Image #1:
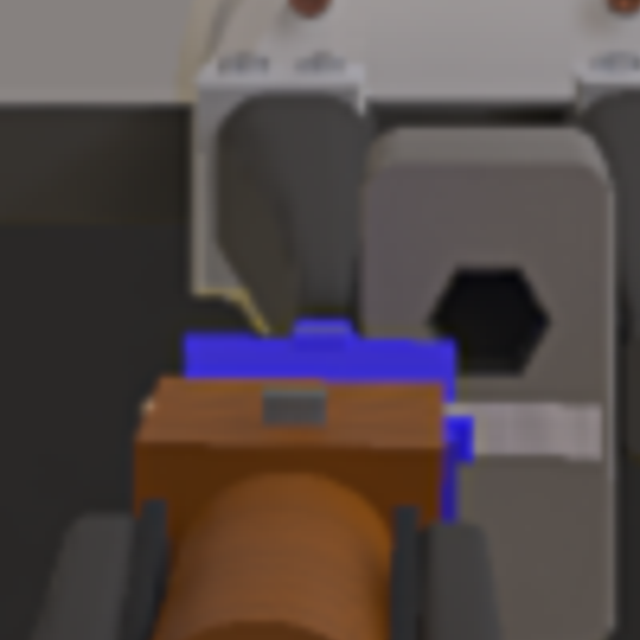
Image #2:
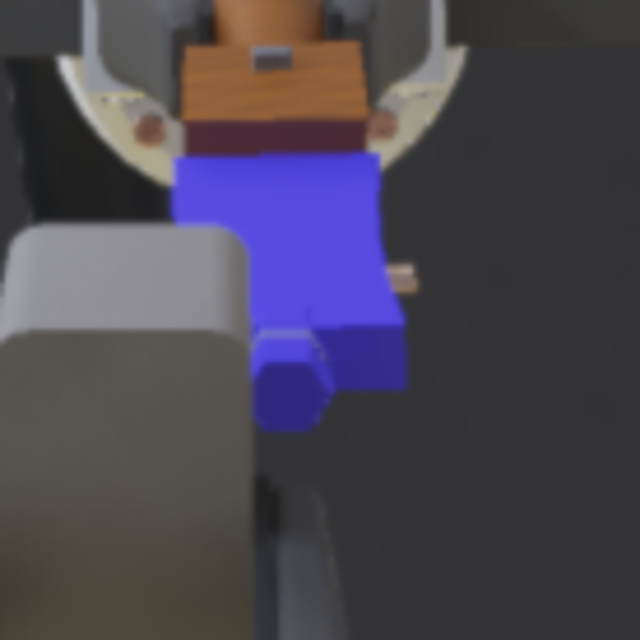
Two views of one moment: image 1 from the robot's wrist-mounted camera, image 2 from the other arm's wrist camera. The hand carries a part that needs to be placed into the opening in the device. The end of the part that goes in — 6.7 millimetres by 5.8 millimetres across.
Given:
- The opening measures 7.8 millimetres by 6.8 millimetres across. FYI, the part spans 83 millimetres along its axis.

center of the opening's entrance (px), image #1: (488, 322)
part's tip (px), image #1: (322, 363)
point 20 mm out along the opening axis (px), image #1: (493, 379)
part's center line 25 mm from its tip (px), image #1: (308, 442)
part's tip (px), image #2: (286, 396)
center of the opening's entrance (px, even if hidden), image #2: (130, 364)
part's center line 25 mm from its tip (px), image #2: (279, 244)
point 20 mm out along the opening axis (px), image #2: (139, 242)
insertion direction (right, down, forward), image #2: [0.00, 0.32, -0.95]
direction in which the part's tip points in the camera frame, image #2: [0.00, 0.32, -0.95]
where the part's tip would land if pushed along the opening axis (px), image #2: (286, 397)
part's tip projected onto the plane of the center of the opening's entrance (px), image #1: (322, 363)
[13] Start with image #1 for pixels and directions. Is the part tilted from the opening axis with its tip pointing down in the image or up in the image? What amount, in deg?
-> 0 deg
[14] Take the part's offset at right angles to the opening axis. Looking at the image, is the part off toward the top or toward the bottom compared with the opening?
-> It's off toward the bottom of the image.
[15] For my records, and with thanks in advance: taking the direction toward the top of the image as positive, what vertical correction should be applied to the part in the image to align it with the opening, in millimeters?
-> +2.7 mm
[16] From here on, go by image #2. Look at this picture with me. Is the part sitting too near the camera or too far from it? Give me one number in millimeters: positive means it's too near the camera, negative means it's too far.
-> -2.5 mm
